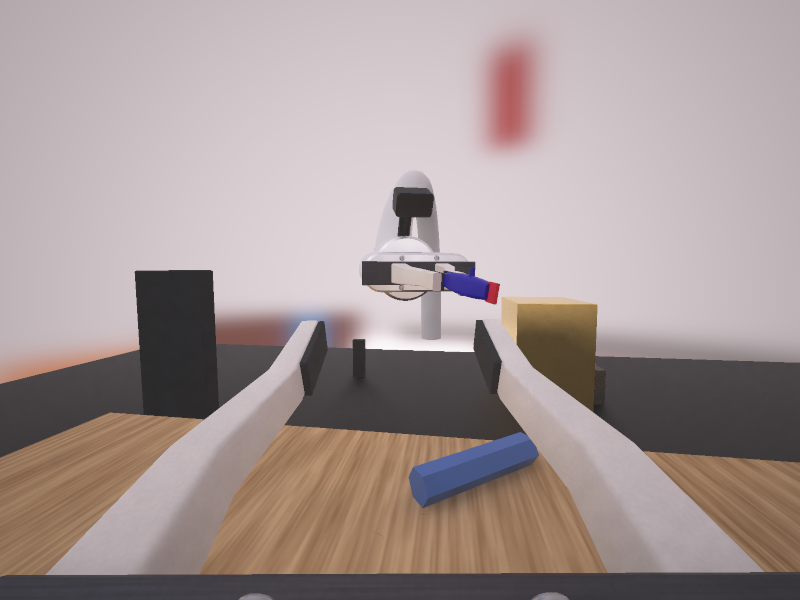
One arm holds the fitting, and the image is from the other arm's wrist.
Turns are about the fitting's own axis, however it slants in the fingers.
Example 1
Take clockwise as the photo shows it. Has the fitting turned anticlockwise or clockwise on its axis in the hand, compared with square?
clockwise
